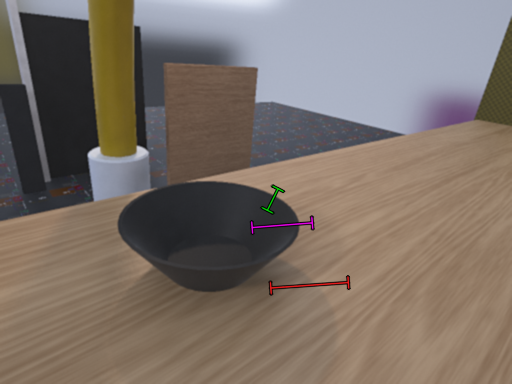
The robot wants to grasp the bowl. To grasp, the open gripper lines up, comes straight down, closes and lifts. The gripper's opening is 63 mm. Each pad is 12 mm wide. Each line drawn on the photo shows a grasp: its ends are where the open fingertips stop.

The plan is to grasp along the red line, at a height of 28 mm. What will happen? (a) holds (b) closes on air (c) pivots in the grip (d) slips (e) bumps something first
e
